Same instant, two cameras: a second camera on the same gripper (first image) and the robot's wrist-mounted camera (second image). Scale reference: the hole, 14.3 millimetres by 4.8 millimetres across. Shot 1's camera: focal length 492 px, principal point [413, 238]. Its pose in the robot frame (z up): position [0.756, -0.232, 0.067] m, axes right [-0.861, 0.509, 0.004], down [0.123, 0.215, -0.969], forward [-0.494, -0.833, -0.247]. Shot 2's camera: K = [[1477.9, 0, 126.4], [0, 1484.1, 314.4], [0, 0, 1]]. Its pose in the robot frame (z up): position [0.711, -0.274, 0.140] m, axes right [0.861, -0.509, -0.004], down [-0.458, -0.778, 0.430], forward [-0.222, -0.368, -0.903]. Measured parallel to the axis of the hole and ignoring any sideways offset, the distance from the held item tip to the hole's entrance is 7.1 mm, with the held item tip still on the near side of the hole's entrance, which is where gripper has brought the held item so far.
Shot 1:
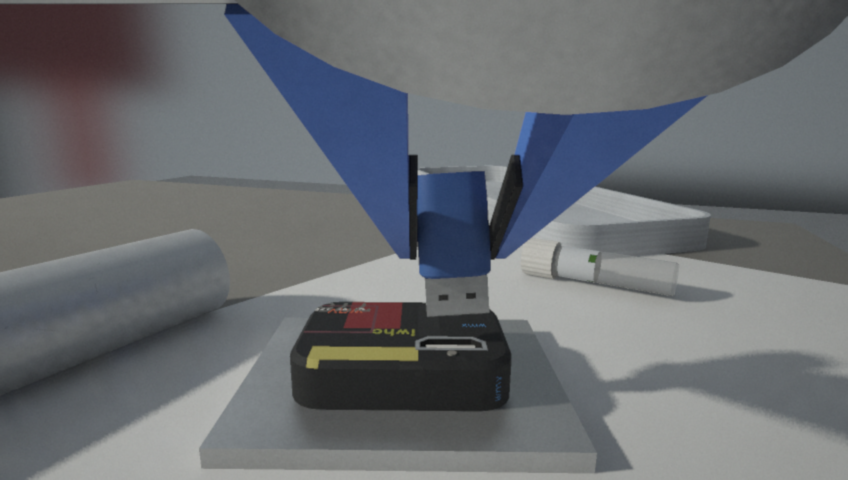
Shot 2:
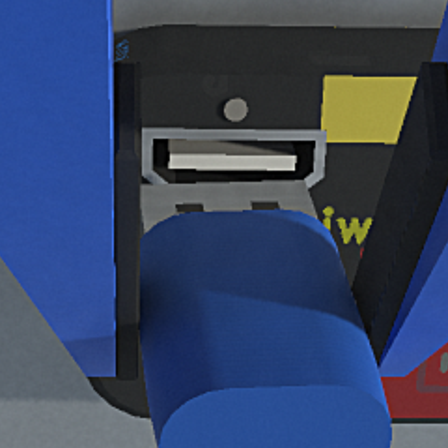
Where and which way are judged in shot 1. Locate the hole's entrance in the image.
[450, 343]

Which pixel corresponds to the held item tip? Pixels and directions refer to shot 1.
[457, 313]

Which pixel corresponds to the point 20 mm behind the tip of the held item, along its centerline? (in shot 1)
[452, 225]

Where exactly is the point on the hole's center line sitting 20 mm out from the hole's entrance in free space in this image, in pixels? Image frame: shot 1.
[452, 260]

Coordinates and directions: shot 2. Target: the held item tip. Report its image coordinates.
[220, 204]

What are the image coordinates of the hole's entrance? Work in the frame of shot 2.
[232, 165]

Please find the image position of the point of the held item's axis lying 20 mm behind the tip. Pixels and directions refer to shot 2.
[252, 342]

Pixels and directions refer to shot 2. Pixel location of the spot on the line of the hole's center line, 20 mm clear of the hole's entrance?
[248, 254]

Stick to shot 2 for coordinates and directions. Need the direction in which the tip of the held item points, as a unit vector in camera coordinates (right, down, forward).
[-0.06, -0.56, 0.82]

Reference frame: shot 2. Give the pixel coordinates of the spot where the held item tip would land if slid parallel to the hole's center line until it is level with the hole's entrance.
[216, 175]

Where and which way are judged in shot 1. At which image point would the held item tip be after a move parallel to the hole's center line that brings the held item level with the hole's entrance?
[456, 341]

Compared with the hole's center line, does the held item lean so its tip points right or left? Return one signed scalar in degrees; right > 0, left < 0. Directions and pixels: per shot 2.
-2

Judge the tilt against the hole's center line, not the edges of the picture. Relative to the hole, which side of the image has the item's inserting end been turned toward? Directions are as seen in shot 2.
Left

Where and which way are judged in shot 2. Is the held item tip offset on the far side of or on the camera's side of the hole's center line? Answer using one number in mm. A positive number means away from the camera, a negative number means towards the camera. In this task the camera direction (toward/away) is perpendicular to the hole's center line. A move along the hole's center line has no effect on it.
0.6

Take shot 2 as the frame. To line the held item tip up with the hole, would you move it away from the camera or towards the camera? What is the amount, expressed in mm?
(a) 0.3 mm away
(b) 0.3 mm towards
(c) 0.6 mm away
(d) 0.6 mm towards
d

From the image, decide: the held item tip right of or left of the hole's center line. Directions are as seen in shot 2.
Left

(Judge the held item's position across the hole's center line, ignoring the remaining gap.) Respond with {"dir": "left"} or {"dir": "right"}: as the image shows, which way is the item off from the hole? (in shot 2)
{"dir": "left"}

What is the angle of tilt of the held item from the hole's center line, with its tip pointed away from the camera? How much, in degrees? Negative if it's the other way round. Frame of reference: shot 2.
-10

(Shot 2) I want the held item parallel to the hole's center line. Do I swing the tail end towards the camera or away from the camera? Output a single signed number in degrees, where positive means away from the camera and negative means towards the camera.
-10

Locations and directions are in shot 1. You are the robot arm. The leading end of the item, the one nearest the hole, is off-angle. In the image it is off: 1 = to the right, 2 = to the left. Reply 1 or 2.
1
